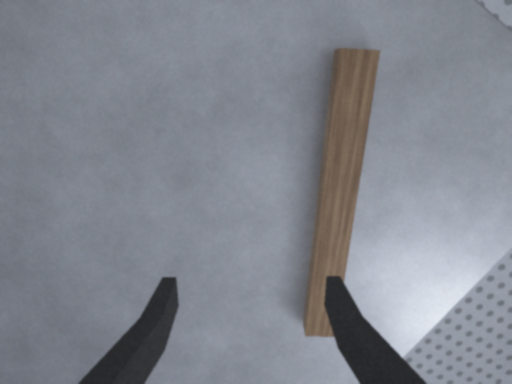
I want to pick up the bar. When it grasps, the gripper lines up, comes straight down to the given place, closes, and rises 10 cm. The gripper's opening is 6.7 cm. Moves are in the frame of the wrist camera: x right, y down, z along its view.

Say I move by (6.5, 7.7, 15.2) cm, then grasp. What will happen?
It's held firmly, and lifts cleanly.
